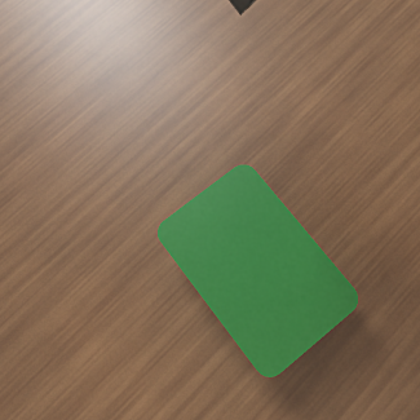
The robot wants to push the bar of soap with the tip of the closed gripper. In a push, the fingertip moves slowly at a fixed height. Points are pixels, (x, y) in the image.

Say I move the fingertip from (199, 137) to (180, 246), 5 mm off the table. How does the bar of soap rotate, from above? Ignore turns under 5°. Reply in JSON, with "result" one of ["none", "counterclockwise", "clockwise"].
{"result": "counterclockwise"}
